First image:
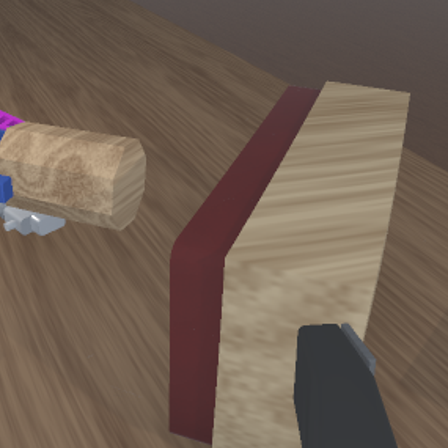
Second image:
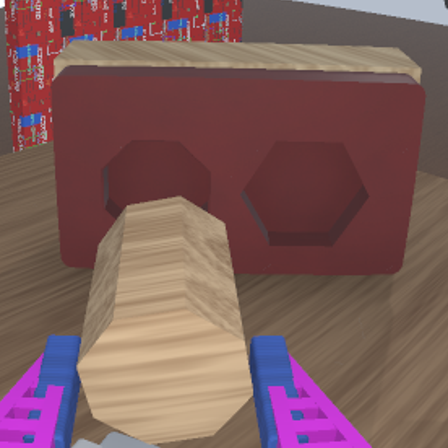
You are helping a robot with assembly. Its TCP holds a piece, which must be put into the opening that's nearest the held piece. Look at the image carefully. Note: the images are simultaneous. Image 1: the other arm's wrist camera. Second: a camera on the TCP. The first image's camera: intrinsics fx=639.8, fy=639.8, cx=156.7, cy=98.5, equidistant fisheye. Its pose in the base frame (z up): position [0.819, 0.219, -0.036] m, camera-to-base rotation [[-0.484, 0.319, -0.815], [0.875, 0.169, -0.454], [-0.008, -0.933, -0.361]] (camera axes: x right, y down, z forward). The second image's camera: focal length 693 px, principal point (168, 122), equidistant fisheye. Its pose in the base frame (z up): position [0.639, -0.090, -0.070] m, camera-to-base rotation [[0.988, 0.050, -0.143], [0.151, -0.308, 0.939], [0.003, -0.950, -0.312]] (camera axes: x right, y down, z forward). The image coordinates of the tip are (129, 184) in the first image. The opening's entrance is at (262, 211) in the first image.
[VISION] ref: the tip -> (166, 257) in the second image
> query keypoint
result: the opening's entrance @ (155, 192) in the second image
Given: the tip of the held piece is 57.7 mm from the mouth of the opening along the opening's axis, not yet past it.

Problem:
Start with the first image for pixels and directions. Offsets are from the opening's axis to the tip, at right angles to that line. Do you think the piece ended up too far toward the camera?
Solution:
Yes
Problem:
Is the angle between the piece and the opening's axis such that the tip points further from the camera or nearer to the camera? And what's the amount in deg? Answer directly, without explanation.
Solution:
3° further
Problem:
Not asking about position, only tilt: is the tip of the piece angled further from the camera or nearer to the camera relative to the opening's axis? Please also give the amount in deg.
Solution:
3° further
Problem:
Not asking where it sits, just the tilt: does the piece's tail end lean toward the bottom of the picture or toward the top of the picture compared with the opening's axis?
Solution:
down
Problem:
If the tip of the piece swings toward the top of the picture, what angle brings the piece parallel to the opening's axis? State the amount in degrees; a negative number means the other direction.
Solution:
-2
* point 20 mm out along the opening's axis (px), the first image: (217, 202)
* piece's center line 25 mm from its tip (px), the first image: (78, 175)
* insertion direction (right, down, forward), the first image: [0.91, 0.14, -0.38]
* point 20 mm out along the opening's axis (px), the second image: (150, 215)
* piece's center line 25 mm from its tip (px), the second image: (166, 302)
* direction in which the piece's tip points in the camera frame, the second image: [0.00, -0.31, 0.95]
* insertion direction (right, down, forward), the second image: [0.07, -0.31, 0.95]
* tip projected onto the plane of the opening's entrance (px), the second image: (177, 181)
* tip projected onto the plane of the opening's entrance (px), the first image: (257, 211)
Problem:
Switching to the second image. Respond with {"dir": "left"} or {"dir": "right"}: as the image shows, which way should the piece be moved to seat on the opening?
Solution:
{"dir": "left"}
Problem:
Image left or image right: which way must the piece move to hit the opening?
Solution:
Image left
